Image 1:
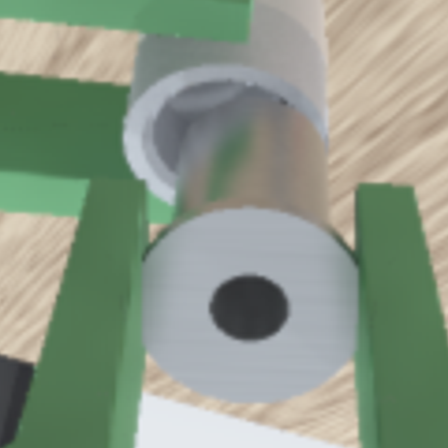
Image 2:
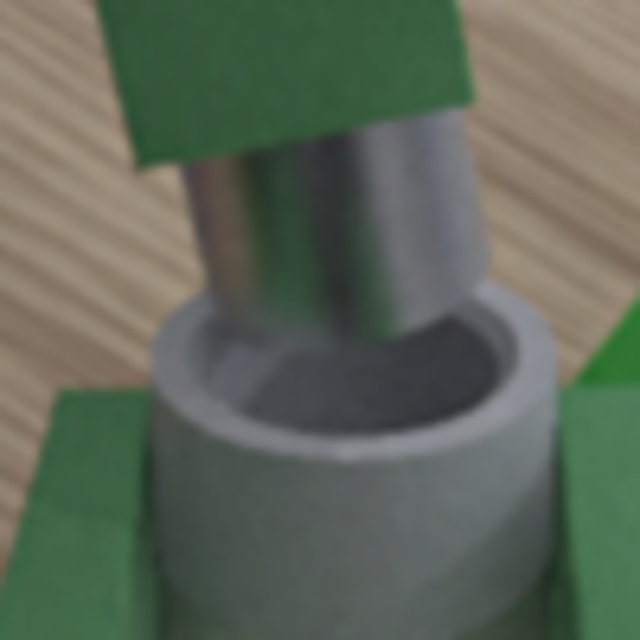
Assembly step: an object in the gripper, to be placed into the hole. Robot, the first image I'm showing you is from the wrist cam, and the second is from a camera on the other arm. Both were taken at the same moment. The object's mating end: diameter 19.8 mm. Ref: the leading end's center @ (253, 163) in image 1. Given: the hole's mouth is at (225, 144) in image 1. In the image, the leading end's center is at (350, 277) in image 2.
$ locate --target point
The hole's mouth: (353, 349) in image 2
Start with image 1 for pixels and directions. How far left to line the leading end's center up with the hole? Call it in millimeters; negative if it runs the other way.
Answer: +4
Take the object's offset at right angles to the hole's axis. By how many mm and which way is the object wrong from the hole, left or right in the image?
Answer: 4 mm right
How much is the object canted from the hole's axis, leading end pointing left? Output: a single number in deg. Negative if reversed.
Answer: 0
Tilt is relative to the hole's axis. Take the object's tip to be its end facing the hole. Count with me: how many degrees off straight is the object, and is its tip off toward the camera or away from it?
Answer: 11 degrees, away from the camera.
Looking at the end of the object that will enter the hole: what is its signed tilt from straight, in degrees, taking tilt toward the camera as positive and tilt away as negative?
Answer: -11°
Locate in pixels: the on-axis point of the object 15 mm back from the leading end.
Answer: (251, 232)
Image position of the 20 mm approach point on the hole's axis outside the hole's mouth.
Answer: (219, 260)
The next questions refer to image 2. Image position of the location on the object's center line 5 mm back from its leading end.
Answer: (336, 212)
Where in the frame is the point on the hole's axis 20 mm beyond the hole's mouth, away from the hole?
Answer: (352, 75)
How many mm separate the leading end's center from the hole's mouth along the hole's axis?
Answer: 3 mm
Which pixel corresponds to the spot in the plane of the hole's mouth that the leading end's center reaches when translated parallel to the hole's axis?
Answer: (351, 322)
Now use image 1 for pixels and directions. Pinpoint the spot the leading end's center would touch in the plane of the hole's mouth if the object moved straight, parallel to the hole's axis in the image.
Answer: (253, 144)
